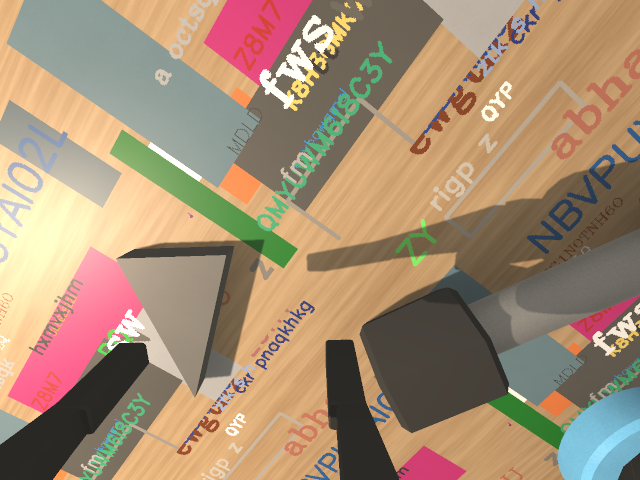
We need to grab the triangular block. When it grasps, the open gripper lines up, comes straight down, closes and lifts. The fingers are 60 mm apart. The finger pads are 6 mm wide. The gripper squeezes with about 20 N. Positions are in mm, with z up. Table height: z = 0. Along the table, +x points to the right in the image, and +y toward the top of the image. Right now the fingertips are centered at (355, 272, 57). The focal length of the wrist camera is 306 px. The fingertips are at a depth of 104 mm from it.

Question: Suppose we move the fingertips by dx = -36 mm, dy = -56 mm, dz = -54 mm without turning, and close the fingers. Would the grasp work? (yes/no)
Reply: yes

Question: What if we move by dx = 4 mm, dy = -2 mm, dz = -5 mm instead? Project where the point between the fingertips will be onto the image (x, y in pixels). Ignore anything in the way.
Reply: (251, 346)

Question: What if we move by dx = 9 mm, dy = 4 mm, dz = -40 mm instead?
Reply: (277, 290)

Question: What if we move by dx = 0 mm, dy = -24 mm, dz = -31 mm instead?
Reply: (257, 354)

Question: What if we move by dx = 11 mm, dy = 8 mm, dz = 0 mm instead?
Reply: (267, 332)

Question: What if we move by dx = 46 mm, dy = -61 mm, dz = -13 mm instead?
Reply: (359, 453)

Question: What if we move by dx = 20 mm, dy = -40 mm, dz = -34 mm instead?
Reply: (302, 378)

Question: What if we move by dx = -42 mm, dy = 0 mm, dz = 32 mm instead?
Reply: (26, 438)

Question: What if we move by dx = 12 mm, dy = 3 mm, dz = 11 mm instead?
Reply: (267, 365)
